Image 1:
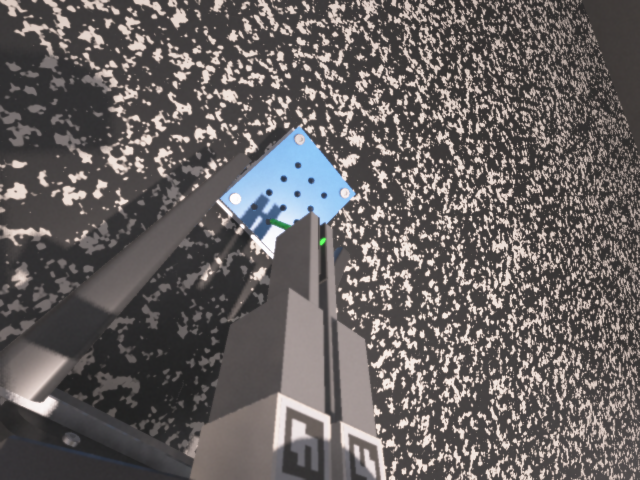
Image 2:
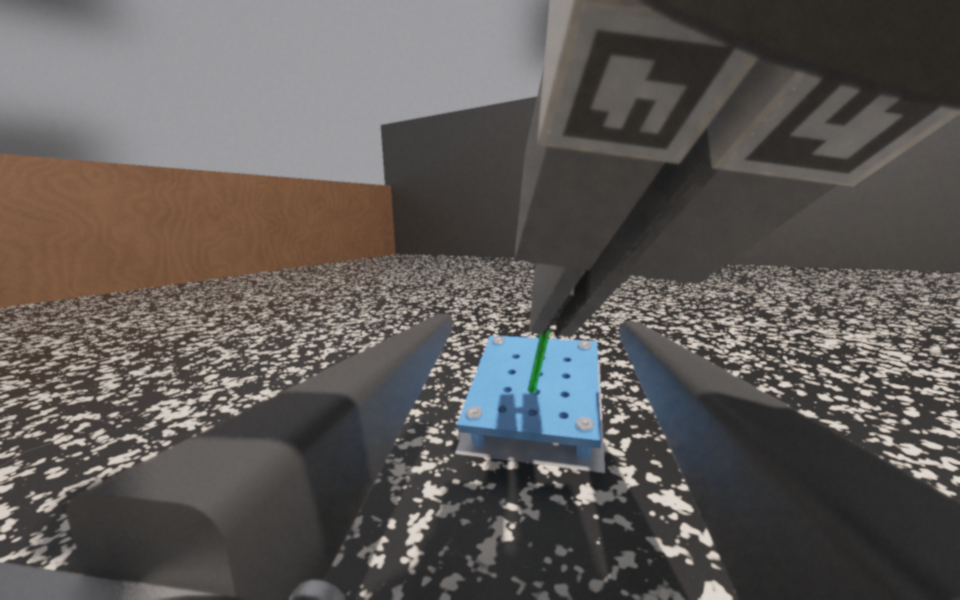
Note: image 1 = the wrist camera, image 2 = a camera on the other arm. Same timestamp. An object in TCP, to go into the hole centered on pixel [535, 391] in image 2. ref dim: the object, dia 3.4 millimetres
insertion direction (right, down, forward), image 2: [0.09, 0.88, 0.46]
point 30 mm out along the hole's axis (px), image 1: [297, 206]
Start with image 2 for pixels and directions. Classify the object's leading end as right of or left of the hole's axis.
left
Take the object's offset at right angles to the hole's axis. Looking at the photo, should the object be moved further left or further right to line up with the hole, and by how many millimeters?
Further right, 1.5 mm
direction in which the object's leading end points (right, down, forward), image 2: [-0.12, 0.87, 0.48]
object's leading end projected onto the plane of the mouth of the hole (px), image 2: [532, 411]
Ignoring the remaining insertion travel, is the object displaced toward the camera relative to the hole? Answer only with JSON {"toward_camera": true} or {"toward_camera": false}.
{"toward_camera": true}
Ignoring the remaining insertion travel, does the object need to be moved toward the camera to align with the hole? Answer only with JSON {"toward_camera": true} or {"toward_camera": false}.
{"toward_camera": false}
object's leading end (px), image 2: [531, 391]
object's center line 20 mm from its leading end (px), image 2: [541, 346]
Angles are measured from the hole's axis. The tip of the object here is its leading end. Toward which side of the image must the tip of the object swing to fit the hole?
Right
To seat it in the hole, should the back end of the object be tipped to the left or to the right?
left
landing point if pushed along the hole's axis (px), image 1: [269, 221]
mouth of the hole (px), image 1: [283, 207]
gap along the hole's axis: 9.9 mm
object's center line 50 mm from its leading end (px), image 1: [316, 239]
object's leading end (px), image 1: [272, 221]
